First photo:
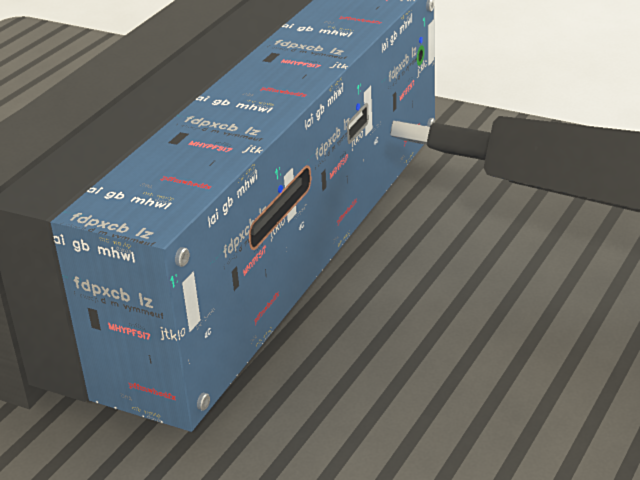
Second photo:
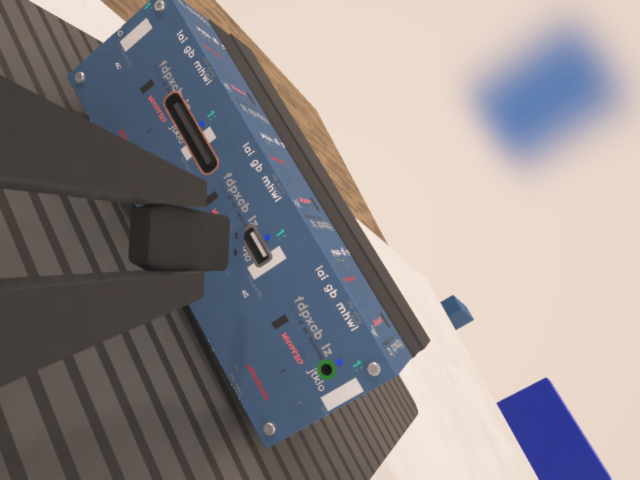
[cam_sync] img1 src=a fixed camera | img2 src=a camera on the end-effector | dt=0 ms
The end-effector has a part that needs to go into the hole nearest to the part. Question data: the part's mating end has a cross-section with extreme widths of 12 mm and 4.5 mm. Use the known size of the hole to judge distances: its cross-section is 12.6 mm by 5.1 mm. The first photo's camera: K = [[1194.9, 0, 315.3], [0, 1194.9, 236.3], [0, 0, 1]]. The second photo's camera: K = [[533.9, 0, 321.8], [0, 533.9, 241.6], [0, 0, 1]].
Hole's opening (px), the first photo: (358, 123)
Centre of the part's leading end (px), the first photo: (398, 130)
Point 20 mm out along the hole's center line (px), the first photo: (422, 134)
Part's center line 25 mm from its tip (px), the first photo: (481, 145)
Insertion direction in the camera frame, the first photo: [-0.90, -0.20, 0.40]
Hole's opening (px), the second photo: (255, 245)
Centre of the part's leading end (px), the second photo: (237, 244)
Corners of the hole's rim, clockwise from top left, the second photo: (241, 234), (252, 226), (270, 257), (258, 265)
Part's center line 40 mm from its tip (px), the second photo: (163, 237)
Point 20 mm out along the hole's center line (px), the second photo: (227, 245)
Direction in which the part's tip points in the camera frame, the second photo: [0.32, 0.05, 0.95]
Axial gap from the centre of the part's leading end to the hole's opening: 12.9 mm
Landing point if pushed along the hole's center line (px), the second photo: (255, 245)
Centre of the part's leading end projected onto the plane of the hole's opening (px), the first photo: (357, 123)
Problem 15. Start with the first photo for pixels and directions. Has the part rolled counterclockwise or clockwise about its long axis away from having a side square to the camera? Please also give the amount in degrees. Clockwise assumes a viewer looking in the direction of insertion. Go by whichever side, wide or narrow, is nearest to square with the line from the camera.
Clockwise, 3°
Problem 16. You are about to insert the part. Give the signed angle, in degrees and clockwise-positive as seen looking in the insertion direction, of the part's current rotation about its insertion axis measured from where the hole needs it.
+34°
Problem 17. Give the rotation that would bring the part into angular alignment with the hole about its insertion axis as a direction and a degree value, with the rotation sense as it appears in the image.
anticlockwise 34 deg
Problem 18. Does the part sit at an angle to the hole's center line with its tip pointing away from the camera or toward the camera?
Away
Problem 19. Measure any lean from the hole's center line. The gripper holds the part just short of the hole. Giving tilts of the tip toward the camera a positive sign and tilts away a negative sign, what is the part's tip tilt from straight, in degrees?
-2°
